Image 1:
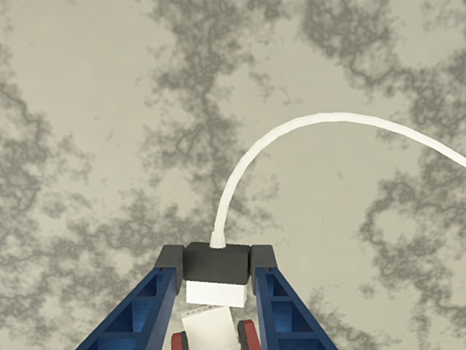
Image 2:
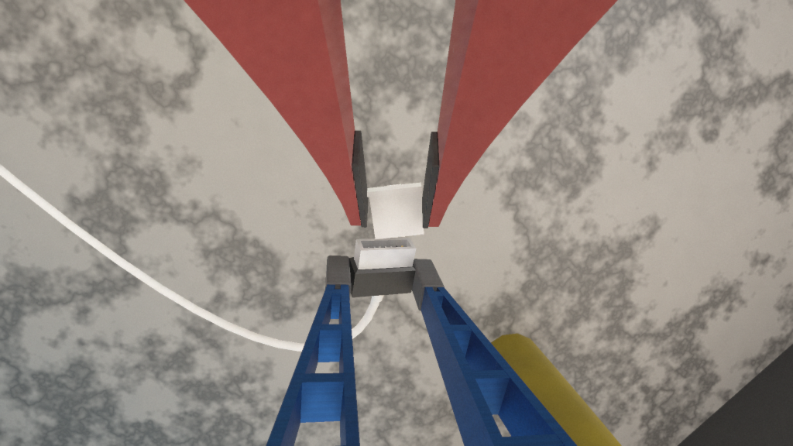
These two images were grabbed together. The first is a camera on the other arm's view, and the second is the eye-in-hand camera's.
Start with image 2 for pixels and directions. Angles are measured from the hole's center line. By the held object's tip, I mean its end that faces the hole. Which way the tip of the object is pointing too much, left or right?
It points too much to the right.
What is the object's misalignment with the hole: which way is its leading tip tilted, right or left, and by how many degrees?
Right, 15.7 degrees
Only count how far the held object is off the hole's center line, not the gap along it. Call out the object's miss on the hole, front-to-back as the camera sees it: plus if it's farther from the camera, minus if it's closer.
+2 mm
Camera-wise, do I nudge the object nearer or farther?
nearer
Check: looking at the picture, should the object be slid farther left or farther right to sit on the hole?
Farther left
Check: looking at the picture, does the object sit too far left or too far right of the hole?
Too far right
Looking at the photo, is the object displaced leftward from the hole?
No
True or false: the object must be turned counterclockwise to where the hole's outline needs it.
True
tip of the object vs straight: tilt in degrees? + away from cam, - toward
-4.6°
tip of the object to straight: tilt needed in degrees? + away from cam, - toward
+4.6°
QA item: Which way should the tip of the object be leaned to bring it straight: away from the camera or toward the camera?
The tip should be leaned 4.6° away from the camera.
